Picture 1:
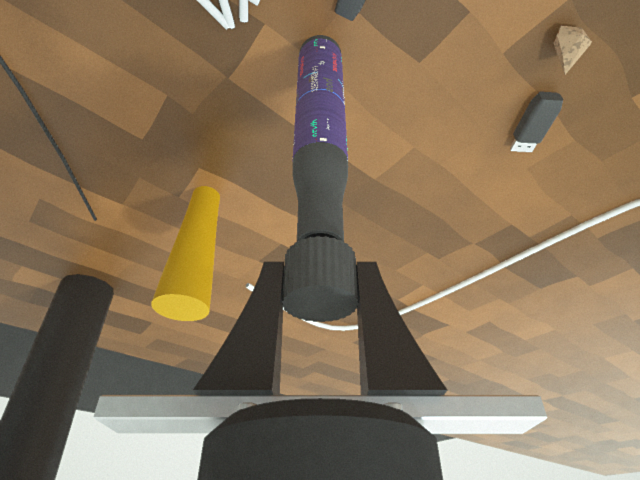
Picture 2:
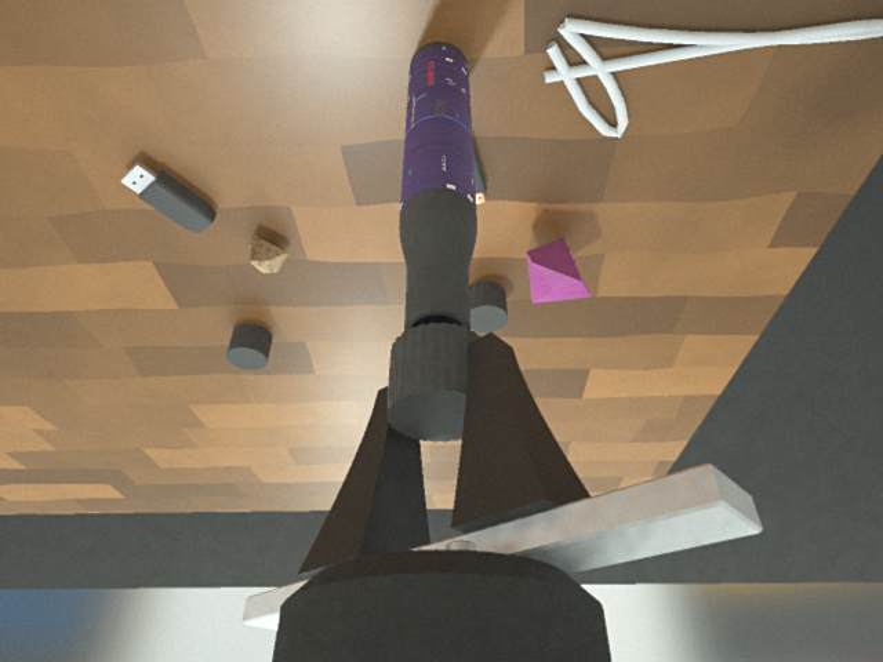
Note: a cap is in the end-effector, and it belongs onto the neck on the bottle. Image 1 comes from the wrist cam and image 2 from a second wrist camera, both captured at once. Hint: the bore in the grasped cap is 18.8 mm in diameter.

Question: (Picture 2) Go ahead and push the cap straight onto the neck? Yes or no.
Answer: Yes. It's lined up and straight, so guide it straight on.
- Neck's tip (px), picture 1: (320, 245)
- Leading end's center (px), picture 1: (320, 258)
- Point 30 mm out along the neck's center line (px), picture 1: (320, 322)
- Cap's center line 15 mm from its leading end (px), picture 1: (320, 296)
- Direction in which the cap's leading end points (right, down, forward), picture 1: [0.00, -0.79, 0.61]
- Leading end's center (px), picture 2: (439, 353)
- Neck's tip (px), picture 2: (437, 332)
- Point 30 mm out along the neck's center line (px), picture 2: (437, 439)
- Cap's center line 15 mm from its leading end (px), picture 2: (439, 405)
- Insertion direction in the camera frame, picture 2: [0.00, -0.79, 0.61]
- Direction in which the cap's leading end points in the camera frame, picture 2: [0.00, -0.79, 0.61]
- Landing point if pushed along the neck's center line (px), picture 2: (439, 333)
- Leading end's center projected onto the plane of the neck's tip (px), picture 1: (320, 243)
